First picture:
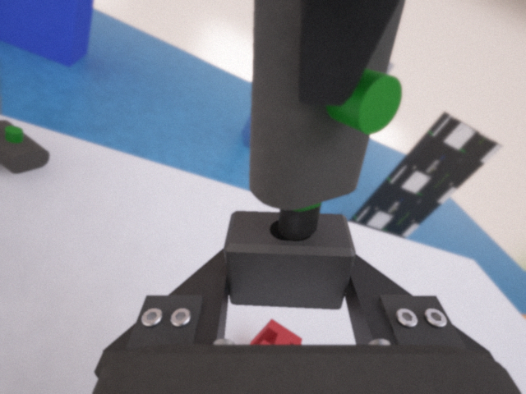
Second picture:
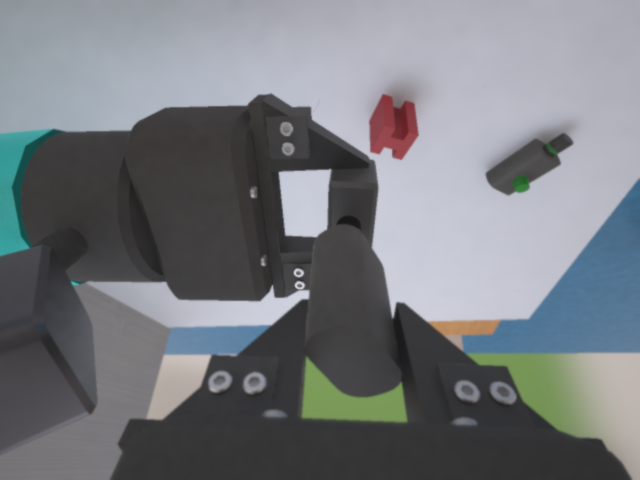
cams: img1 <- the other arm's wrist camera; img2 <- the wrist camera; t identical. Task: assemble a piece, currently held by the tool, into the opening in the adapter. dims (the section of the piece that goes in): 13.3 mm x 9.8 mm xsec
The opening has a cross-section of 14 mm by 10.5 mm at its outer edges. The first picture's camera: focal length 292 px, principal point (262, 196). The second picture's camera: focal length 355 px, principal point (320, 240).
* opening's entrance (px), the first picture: (290, 229)
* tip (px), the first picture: (297, 228)
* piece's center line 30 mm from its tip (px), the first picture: (309, 141)
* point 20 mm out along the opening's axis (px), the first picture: (294, 177)
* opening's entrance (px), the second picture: (348, 230)
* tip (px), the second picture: (348, 235)
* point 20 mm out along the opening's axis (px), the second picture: (347, 257)
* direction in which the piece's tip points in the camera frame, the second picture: [0.04, -0.57, 0.82]
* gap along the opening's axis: 0.6 mm
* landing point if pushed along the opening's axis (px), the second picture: (348, 234)
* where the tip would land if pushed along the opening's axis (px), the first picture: (297, 229)

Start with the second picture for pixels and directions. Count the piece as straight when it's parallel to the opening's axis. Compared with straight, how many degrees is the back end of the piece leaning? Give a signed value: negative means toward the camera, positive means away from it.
+3°

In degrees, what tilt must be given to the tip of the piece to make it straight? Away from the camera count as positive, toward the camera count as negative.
+3°

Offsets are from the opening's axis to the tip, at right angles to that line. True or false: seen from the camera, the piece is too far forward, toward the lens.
False

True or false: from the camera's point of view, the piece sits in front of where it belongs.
False

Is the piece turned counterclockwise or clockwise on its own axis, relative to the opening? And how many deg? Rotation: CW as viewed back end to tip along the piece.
counterclockwise, 32°

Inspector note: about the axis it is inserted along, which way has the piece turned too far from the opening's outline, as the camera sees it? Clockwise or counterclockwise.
counterclockwise

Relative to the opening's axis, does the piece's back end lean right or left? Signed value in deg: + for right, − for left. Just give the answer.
3

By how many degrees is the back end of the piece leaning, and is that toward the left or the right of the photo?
3°, toward the right.

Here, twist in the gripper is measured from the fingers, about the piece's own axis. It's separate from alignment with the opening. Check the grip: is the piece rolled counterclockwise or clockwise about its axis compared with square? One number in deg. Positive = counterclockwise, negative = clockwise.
32
